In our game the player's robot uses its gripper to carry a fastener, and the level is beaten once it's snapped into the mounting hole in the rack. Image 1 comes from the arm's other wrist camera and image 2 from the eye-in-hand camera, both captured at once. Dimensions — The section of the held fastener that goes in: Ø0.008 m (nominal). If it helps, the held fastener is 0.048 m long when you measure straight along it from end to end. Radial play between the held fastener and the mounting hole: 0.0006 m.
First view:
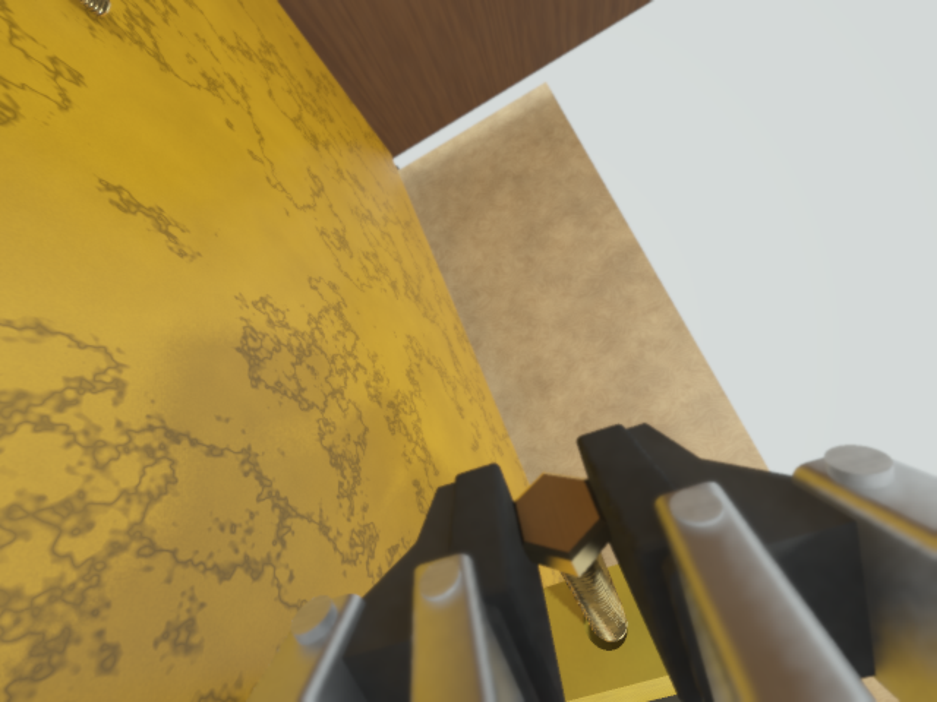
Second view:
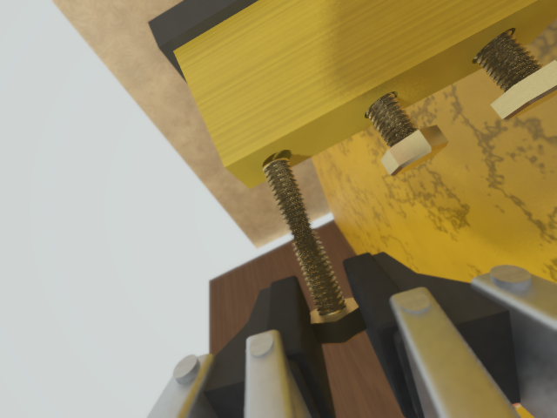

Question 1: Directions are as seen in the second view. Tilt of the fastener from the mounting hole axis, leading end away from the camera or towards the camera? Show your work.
If it were straight, the fastener would be seen about 66° from end-on
It's seen about 72° from end-on
Its rear end leans 72 - 66 = 6° away from the camera, so its leading end points towards the camera
Answer: Towards
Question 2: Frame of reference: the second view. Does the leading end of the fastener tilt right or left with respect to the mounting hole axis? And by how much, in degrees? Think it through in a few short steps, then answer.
Leading end at (275, 164)
30 mm back along its center line: (315, 266)
If it were straight, that would be at (325, 263)
The difference has a component of 10.6 px left
At about 3.88 px/mm, that's 10.6 / 3.88 = 2.7 mm
Its rear end leans asin(2.7 / 30) = 5° that way, so its leading end points right
Answer: 5° right
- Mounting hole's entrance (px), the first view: (604, 623)
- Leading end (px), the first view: (608, 620)
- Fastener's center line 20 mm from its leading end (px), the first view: (590, 584)
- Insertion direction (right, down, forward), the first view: [0.44, 0.64, 0.63]
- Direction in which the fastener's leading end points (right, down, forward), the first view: [0.37, 0.74, 0.56]
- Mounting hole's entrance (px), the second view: (277, 160)
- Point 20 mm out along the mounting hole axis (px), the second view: (309, 223)
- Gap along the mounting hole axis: 0.6 mm
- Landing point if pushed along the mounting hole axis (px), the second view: (274, 162)
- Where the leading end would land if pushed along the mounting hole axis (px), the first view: (609, 621)
